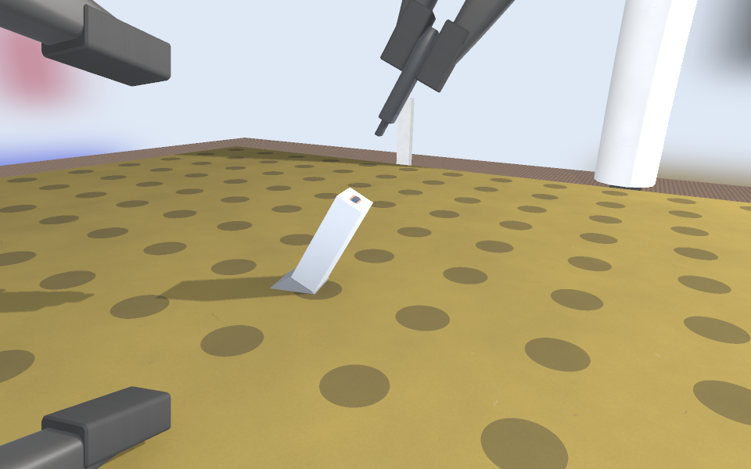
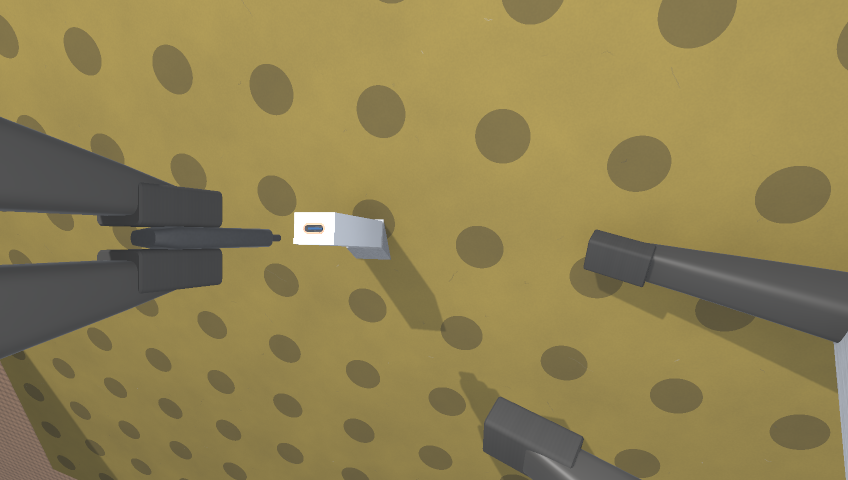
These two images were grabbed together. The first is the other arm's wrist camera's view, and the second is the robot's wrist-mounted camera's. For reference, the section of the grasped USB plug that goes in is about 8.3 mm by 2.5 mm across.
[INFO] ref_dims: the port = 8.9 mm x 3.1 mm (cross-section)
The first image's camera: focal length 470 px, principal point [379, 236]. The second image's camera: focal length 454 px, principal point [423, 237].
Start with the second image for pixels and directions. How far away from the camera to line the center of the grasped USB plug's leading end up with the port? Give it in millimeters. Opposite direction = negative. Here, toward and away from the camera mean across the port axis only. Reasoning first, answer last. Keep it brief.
The second image: tip at [272, 237], port at [313, 228]
The first image: tip at [378, 135], port at [355, 199]
Let g be the gap along the axis, d the offset away from the second image's camera, and s the offset downward in the second image
s ≈ 4.9 mm
In the second image it looks 13.6 mm out along the axis: 0.53 g + 0.85 d - 0.02 s = 13.6
In the first image it looks 28.6 mm out along the axis: 0.94 g + 0.33 d + 0.07 s = 28.6
Solving: g = 31.2 mm, d = -3.4 mm
So: +3.4
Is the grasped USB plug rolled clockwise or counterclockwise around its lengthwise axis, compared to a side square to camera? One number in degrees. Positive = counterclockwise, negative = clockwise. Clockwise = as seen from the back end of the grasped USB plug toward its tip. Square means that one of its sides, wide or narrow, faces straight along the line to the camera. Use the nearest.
0
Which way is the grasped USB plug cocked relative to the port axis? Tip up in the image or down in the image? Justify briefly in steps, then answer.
Tip at [272, 237]
30 mm back along its center line: [199, 237]
If it were straight, that would be at [205, 233]
The difference has a component of 4.7 px down in the image
At about 3.52 px/mm, that's 4.7 / 3.52 = 1.3 mm
Its back end leans asin(1.3 / 30) = 2° that way, so its tip points up in the image
So: Up
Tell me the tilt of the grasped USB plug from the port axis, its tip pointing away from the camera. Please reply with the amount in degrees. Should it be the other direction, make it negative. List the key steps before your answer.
Tip at [272, 237]
30 mm back along its center line: [199, 237]
If it were straight, that would be at [205, 233]
The difference has a component of 5.7 px away from the camera
At about 2.79 px/mm, that's 5.7 / 2.79 = 2.0 mm
Its back end leans asin(2.0 / 30) = 4° that way, so its tip points towards the camera
So: -4
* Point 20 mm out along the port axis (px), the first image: [377, 162]
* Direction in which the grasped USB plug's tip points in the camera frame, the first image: [-0.48, 0.82, 0.31]
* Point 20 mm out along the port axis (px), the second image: [284, 225]
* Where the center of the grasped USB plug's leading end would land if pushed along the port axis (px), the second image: [320, 240]
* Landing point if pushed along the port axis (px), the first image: [344, 194]
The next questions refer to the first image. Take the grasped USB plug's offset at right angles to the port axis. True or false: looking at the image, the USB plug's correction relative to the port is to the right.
True
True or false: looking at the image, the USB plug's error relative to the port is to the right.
False
